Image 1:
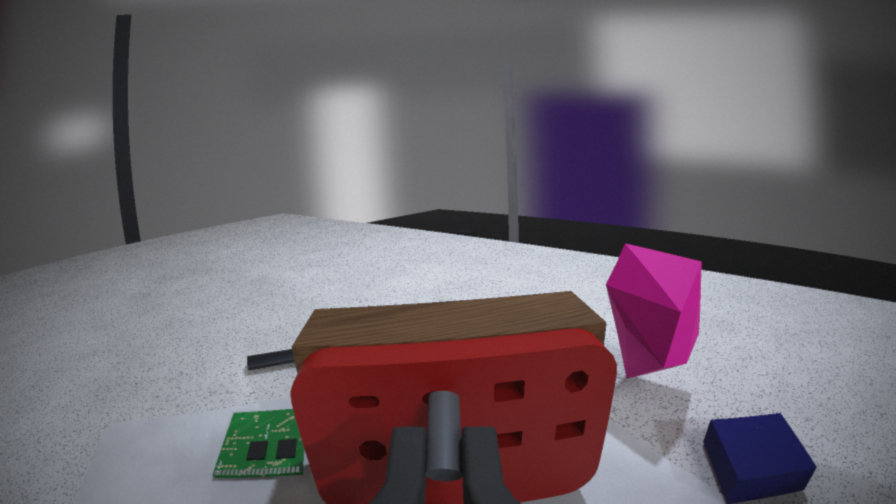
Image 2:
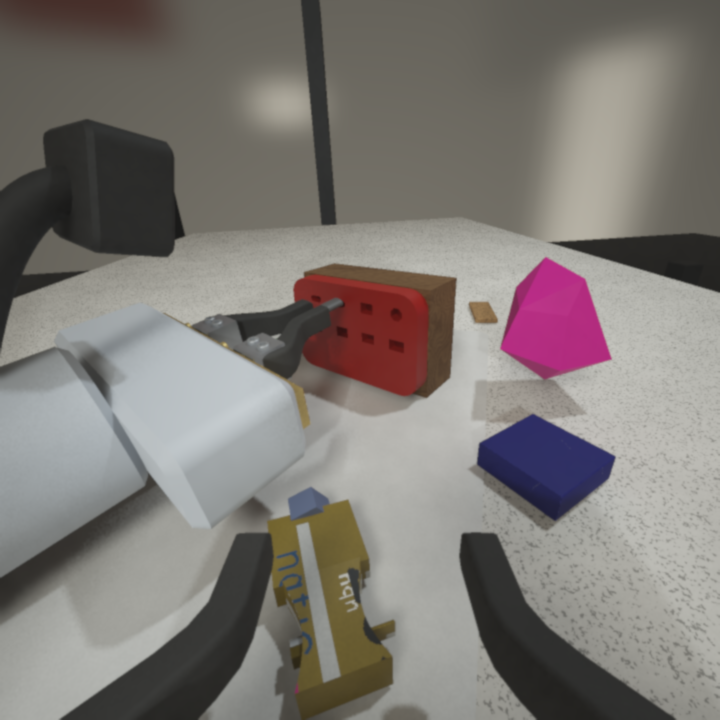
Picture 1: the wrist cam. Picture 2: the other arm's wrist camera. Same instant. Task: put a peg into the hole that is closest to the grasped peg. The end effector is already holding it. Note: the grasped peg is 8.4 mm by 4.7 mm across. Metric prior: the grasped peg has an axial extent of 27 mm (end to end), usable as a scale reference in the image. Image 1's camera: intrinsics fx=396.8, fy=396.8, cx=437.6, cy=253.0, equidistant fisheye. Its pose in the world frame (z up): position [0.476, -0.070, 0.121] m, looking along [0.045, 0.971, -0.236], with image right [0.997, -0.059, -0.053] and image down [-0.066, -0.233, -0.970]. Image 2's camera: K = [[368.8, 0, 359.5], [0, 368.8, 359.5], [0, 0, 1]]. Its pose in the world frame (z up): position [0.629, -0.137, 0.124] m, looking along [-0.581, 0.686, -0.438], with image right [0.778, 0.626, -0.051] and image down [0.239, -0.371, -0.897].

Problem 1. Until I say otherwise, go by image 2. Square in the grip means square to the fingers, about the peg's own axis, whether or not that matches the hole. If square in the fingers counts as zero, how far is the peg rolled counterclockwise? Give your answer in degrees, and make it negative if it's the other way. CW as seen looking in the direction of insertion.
-6
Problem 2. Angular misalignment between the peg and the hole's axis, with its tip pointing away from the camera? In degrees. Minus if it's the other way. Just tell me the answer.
-6
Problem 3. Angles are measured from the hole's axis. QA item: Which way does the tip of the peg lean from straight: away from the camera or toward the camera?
The tip leans 6° toward the camera.
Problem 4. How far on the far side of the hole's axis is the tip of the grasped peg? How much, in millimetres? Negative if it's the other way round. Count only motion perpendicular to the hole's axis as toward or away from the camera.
-2.6
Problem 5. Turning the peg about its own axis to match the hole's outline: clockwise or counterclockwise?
Counterclockwise
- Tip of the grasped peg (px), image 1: (444, 397)
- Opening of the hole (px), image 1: (437, 398)
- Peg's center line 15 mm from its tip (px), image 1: (444, 436)
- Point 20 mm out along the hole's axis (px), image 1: (441, 443)
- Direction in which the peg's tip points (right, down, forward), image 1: [0.01, -0.34, 0.94]
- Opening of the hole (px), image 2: (339, 303)
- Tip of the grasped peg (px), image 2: (338, 301)
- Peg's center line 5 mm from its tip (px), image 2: (332, 304)
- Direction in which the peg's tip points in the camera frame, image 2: [0.67, -0.45, 0.59]
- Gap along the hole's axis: 3.3 mm
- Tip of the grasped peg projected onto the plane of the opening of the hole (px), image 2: (341, 300)
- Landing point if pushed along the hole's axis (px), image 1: (443, 391)
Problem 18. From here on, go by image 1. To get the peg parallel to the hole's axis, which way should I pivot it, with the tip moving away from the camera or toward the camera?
Away
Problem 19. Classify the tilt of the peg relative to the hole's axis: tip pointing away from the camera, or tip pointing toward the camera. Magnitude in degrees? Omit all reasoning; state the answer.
Toward, 6°
